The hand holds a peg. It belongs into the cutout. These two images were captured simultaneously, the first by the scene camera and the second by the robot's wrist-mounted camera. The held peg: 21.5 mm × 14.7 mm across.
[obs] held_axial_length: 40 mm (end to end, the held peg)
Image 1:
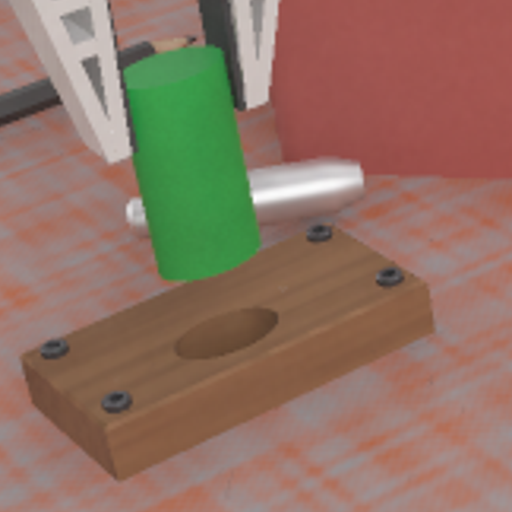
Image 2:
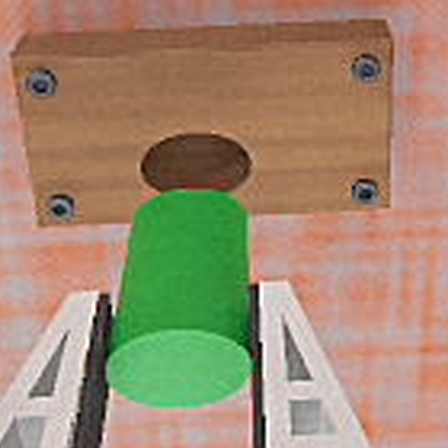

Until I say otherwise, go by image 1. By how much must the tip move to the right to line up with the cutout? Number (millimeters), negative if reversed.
0

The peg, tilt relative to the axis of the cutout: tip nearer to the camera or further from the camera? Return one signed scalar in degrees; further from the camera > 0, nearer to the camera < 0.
0.0

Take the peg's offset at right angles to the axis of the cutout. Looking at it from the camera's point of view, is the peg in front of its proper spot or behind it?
front

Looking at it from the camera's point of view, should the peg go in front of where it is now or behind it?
behind
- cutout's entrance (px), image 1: (226,333)
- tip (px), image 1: (210,257)
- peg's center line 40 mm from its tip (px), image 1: (168,68)
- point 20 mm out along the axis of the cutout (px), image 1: (207,245)
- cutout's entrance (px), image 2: (196,167)
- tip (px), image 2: (189,222)
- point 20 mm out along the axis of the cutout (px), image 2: (192,219)
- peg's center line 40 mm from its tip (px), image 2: (178,368)
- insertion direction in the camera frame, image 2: [-0.06, -0.42, 0.91]
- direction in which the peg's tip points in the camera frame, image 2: [-0.06, -0.42, 0.91]
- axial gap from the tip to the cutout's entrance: 18 mm
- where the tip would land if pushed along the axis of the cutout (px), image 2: (193,174)
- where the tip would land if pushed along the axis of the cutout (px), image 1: (228,337)
